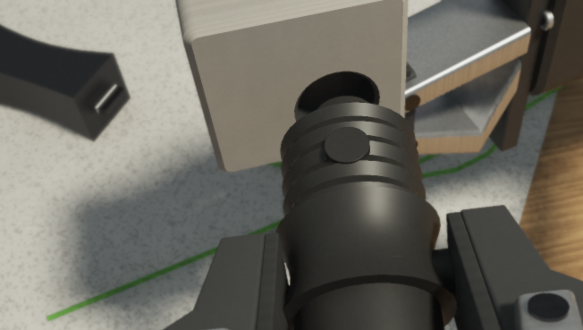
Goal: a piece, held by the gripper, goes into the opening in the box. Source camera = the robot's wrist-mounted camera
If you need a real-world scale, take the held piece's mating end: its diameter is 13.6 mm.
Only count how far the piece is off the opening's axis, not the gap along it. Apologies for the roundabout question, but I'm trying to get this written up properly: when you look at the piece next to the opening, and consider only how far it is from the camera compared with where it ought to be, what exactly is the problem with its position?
It's too close to the camera

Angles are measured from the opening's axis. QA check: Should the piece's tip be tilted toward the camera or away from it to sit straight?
The tip should be tilted 2° away from the camera.

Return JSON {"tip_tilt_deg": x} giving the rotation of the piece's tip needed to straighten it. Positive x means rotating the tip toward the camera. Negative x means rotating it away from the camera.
{"tip_tilt_deg": -2}

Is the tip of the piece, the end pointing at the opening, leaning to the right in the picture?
Yes

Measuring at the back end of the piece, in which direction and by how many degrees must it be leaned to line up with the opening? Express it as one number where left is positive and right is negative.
-10°

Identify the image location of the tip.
(344, 116)

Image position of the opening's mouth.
(337, 106)

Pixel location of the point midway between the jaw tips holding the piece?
(367, 267)

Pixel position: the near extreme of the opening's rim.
(327, 78)

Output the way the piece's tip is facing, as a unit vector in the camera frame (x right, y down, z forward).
[-0.08, -0.83, 0.55]

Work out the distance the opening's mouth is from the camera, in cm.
13.7 cm

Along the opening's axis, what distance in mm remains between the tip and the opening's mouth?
10 mm

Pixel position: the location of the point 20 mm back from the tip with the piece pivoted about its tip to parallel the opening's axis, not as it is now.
(376, 201)

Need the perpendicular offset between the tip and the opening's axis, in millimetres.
7
